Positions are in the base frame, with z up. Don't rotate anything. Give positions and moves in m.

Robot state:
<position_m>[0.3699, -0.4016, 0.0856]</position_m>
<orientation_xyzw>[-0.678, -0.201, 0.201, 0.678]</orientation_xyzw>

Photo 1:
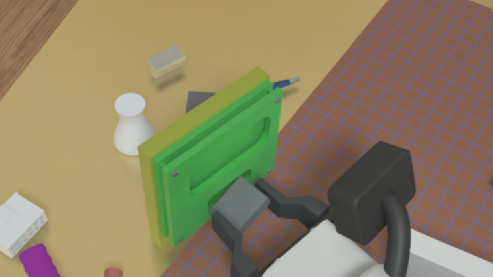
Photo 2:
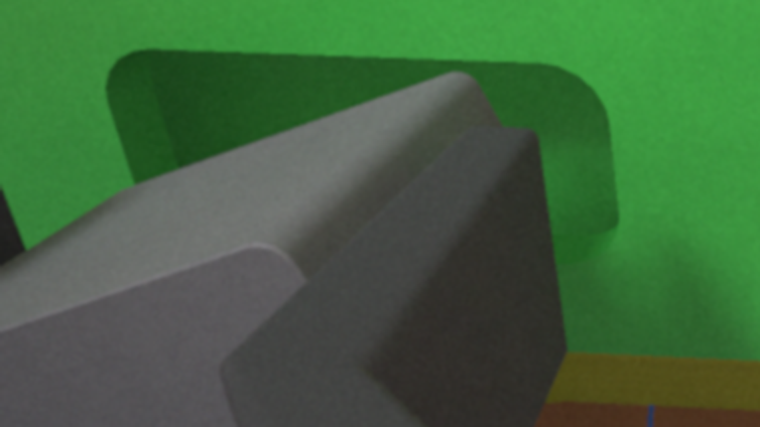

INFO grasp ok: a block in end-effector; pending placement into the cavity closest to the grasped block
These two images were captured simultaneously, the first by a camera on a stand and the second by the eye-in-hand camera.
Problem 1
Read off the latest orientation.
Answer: [-0.678, -0.201, 0.201, 0.678]
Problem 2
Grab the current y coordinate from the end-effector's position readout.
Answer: -0.4016 m
